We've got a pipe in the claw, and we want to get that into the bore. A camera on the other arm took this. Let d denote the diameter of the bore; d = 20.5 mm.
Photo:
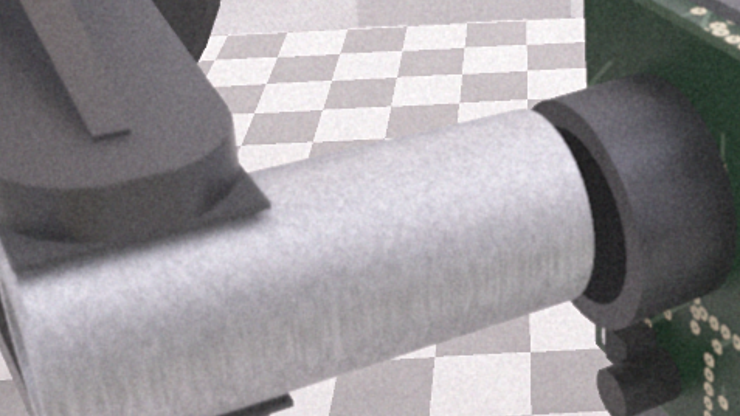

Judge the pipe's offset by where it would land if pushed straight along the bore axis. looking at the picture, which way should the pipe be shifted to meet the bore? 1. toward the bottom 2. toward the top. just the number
1
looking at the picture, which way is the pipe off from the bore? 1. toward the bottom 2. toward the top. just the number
2
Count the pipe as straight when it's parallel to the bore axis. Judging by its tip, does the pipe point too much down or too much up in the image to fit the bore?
down
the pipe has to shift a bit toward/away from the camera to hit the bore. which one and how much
away, 9.5 mm
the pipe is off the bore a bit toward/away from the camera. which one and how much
toward, 9.5 mm
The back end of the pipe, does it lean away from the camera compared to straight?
No
